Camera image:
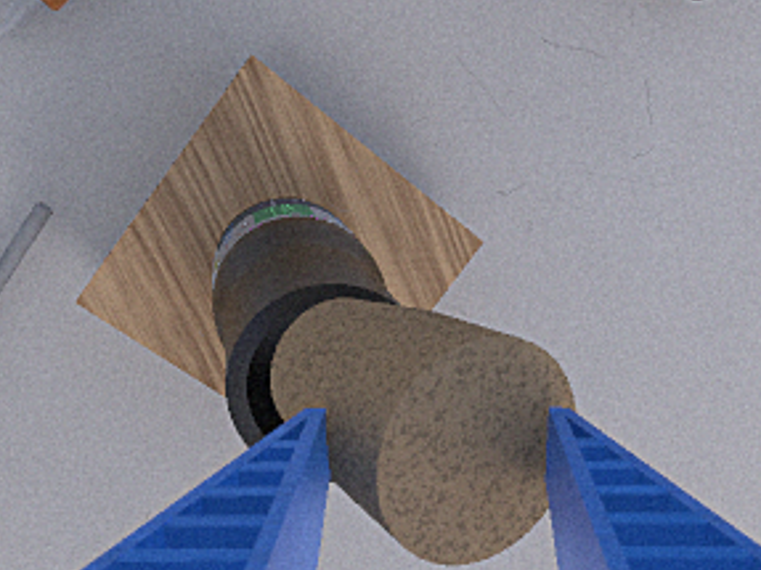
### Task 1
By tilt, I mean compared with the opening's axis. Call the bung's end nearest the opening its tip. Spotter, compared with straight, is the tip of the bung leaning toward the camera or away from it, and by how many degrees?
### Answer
Toward the camera, 8°
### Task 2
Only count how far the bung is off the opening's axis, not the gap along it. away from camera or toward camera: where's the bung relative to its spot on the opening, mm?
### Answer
toward camera, 5 mm
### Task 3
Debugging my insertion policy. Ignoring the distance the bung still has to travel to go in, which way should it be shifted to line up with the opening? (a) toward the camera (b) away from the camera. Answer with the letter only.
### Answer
b
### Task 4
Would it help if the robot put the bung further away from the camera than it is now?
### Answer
Yes
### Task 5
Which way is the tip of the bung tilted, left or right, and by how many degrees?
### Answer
Left, 18 degrees
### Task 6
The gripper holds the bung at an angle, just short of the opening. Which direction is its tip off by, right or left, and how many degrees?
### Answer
Left, 18 degrees
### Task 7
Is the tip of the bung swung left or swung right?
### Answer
It's swung left.
